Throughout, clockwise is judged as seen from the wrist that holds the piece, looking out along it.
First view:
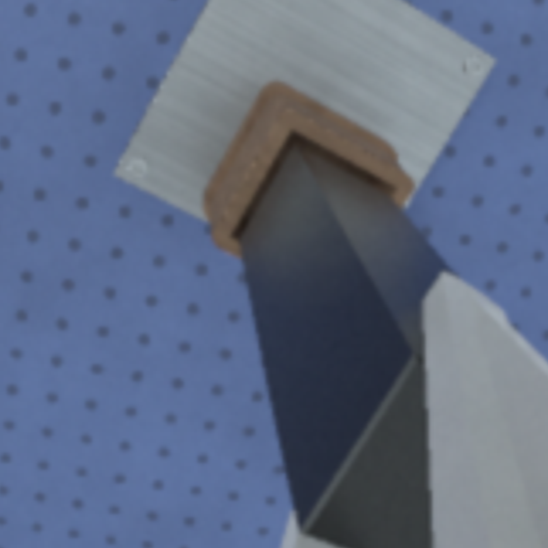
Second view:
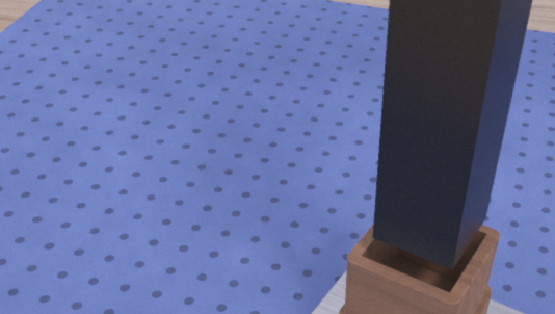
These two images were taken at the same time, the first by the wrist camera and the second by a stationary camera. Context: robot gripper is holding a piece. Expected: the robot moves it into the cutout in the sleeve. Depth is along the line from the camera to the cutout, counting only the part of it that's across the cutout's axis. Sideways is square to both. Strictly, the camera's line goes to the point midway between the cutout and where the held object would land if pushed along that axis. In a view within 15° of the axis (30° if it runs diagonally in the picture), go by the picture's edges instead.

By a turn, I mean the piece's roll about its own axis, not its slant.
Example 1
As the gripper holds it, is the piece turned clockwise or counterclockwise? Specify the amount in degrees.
counterclockwise, 3°
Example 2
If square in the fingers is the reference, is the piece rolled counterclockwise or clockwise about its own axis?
counterclockwise
